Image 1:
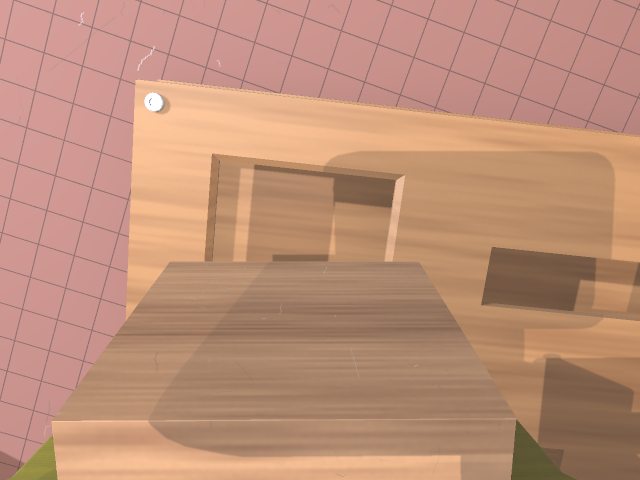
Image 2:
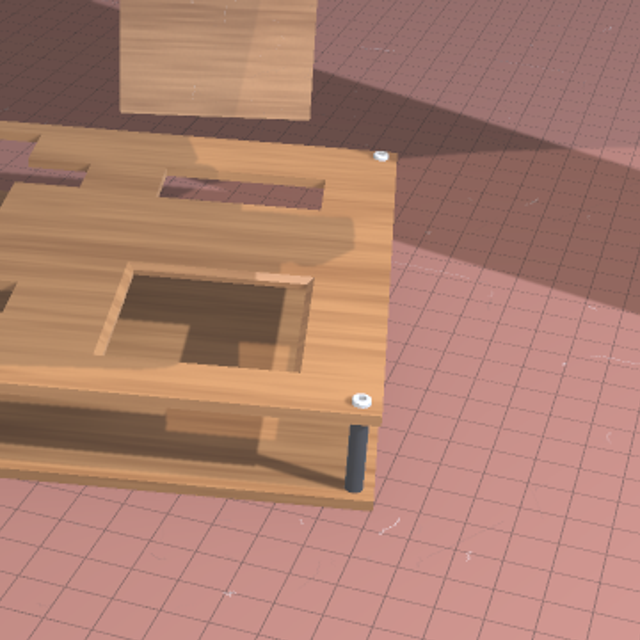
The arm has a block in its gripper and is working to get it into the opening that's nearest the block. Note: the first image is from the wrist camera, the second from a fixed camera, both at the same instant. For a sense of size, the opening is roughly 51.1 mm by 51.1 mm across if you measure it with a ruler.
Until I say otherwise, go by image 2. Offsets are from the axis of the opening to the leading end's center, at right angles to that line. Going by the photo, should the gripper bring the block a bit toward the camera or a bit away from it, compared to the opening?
A bit toward the camera, 6 mm.
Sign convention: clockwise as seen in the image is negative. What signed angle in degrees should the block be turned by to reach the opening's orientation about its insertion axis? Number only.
-6
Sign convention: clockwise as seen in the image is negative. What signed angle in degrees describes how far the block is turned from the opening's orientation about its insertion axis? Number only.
6
